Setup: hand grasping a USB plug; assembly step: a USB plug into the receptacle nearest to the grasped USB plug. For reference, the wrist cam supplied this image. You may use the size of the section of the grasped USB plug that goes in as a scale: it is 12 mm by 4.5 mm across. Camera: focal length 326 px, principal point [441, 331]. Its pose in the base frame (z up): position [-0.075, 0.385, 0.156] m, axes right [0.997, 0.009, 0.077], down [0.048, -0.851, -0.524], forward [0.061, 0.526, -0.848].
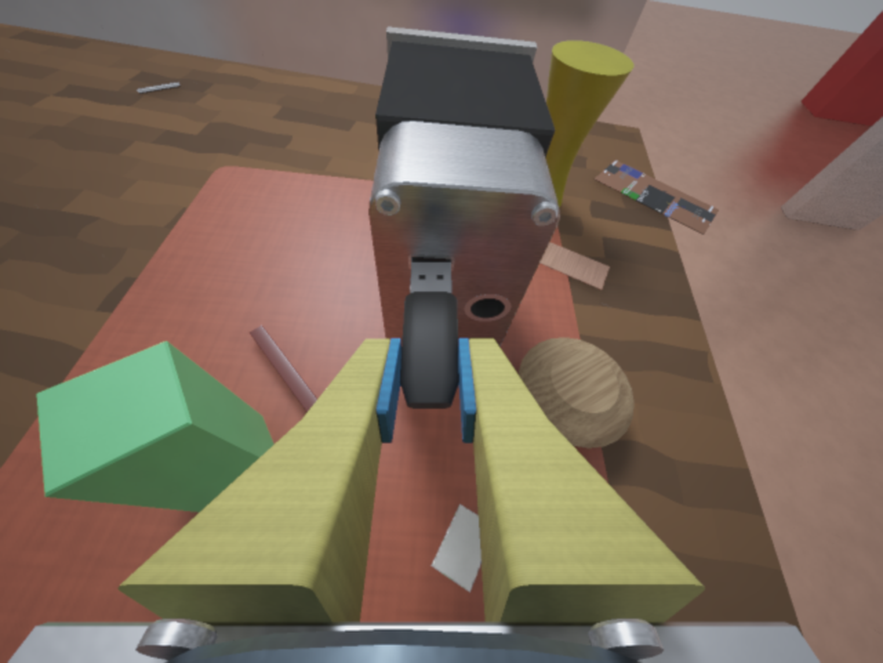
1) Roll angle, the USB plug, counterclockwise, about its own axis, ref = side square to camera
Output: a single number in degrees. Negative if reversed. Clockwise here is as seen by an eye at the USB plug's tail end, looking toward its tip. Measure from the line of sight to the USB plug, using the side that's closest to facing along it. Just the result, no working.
+2

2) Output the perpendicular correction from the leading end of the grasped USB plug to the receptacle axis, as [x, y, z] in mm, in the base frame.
[-0.1, 0.0, 0.0]

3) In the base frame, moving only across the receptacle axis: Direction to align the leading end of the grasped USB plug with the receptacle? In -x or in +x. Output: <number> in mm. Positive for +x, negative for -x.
-0.1

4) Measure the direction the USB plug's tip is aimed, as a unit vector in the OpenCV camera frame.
[0.00, -0.89, 0.46]

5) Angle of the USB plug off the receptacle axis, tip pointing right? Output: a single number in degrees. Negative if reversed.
-1

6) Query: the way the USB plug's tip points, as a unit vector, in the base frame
[-0.01, 1.00, 0.08]

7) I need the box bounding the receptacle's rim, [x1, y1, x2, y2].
[411, 256, 452, 270]

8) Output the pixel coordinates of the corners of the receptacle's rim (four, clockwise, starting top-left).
[411, 256], [452, 258], [450, 270], [411, 267]

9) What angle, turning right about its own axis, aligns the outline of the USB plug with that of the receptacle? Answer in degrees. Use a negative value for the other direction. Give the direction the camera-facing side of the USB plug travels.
+4

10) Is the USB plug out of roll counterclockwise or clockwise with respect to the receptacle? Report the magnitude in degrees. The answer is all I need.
4° counterclockwise

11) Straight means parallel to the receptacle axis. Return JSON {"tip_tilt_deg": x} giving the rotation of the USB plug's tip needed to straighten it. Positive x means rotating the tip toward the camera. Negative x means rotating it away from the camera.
{"tip_tilt_deg": -5}

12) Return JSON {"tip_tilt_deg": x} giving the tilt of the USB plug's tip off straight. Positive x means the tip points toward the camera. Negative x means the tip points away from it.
{"tip_tilt_deg": 5}

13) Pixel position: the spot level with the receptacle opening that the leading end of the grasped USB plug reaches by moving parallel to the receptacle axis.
[431, 263]

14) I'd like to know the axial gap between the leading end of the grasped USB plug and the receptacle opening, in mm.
1.4

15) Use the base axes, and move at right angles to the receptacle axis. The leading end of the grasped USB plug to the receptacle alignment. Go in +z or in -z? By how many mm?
0.0 mm

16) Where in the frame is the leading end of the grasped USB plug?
[431, 266]

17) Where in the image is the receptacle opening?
[431, 263]
